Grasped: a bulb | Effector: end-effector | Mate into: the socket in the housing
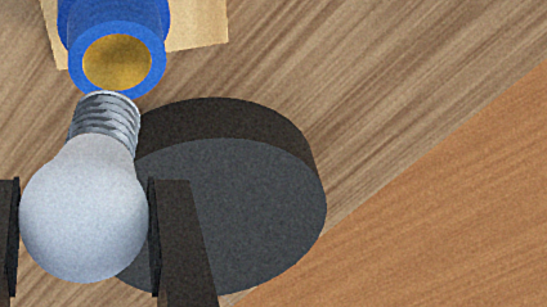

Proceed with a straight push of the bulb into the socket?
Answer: No. Swing the bulb's rear end 10.8 degrees right, pivoting on its leading end. Move the bulb 2 mm right. Then slide it straight in.
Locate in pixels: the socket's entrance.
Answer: (116, 63)
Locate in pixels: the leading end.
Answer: (107, 114)
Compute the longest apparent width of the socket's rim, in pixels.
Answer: 69
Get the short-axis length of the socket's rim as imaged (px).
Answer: 57
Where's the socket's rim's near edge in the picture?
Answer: (115, 33)
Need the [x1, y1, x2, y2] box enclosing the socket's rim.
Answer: [82, 33, 151, 90]
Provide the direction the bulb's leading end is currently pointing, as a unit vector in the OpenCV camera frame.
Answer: [0.17, -0.72, 0.67]
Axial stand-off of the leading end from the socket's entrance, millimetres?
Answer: 15 mm
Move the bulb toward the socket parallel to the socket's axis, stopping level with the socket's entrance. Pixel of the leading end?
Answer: (104, 62)
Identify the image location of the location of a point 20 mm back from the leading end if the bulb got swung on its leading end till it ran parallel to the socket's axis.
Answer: (112, 196)
